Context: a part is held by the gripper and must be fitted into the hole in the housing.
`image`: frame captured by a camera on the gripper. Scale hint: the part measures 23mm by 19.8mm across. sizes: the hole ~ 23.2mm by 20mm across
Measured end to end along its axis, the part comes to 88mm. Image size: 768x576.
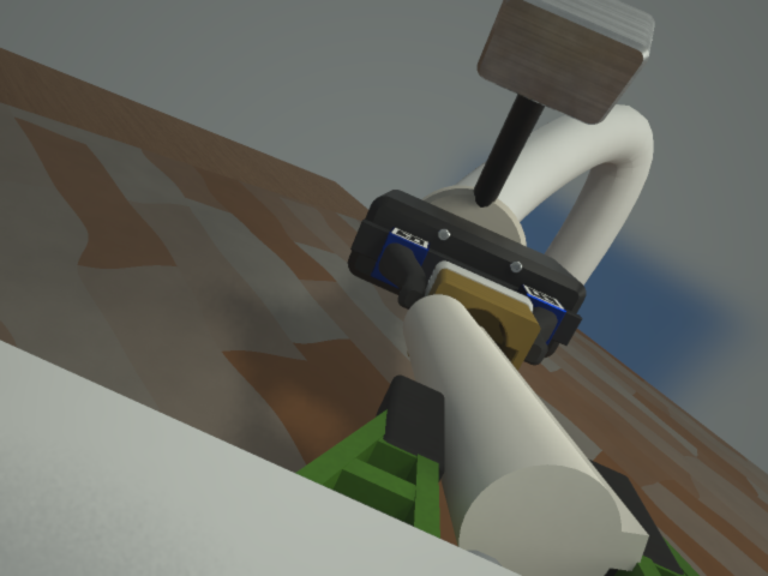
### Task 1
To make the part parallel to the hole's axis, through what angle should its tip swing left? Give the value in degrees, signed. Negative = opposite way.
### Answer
-9

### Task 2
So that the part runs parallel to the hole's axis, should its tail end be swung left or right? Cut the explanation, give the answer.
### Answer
left

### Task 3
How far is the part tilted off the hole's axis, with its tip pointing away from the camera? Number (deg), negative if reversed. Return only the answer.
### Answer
+1

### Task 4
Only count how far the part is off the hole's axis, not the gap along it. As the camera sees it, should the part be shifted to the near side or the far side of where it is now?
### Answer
the far side

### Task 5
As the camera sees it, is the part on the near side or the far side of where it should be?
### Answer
the near side

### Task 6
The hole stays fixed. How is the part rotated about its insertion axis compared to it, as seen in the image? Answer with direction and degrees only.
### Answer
counterclockwise 12 degrees

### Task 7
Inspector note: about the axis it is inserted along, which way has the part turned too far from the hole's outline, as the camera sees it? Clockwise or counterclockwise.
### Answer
counterclockwise

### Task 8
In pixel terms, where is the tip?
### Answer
[436, 327]

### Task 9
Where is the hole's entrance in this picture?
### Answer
[472, 341]

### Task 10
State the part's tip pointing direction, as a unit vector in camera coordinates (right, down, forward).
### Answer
[-0.04, -0.21, 0.98]

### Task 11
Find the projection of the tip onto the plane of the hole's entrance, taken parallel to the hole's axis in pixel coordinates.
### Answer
[437, 323]

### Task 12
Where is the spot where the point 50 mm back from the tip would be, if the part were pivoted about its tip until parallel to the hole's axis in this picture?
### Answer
[433, 408]

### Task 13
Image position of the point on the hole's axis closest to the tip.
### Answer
[473, 346]
